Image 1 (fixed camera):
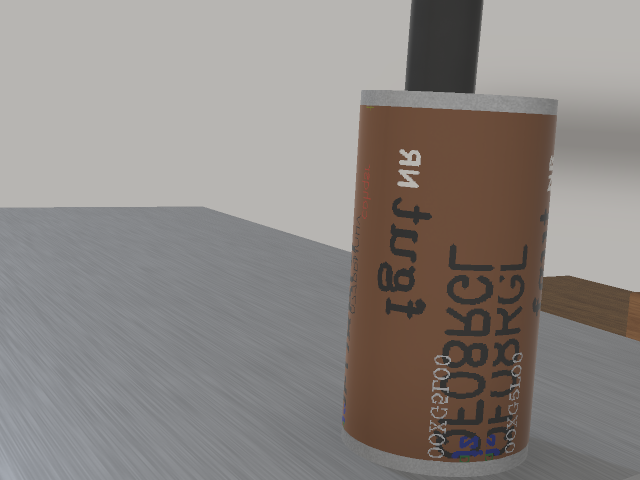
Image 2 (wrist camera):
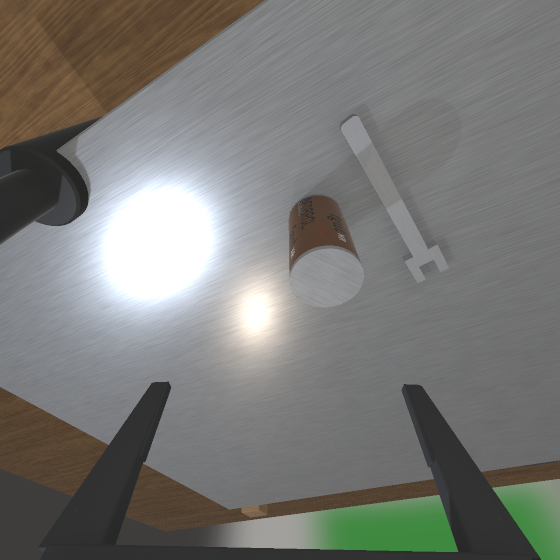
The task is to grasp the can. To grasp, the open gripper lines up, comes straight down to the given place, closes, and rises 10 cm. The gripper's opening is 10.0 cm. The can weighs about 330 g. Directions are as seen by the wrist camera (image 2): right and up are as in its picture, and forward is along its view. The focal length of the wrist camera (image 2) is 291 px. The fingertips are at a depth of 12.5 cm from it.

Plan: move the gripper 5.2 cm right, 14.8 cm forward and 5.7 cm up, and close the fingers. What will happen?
It's held firmly, and lifts cleanly.
